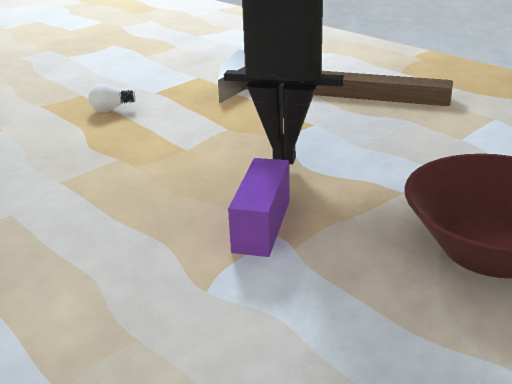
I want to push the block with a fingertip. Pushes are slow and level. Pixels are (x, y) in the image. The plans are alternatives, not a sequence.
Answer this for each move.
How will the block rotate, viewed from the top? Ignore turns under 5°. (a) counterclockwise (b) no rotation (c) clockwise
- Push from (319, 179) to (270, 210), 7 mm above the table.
a
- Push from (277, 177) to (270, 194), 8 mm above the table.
b
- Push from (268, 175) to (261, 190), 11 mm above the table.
b
